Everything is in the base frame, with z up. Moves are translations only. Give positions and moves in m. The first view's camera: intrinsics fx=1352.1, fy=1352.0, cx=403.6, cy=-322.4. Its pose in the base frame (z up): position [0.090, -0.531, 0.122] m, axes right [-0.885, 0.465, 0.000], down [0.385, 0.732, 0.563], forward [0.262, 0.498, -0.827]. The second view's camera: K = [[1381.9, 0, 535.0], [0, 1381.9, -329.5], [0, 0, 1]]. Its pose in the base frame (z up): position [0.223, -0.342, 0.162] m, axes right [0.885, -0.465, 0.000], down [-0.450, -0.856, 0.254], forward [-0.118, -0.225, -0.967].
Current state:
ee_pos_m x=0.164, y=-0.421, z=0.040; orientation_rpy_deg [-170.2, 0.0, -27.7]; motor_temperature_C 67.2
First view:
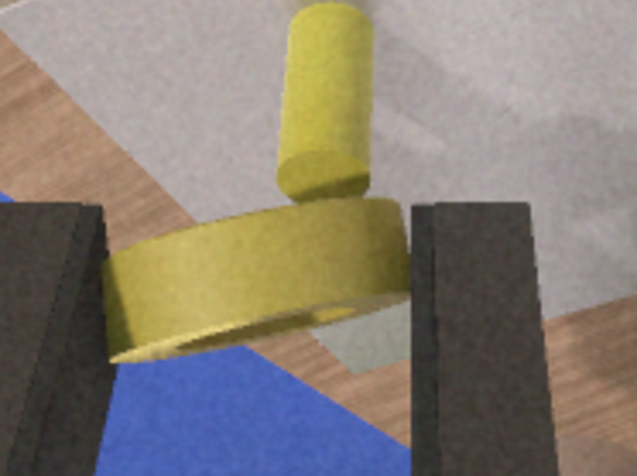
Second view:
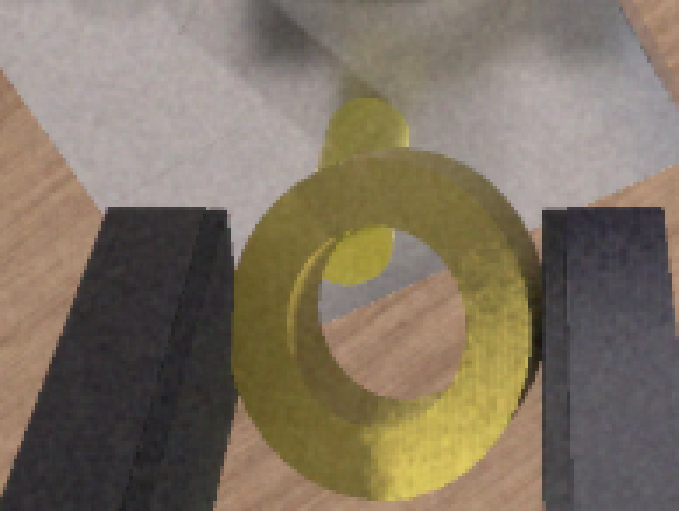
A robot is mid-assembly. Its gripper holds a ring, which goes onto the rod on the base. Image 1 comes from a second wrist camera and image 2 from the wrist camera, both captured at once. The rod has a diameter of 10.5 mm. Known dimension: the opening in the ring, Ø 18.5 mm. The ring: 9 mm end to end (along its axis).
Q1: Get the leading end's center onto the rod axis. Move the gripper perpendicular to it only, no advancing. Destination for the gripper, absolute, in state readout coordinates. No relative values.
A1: x=0.159, y=-0.417, z=0.040
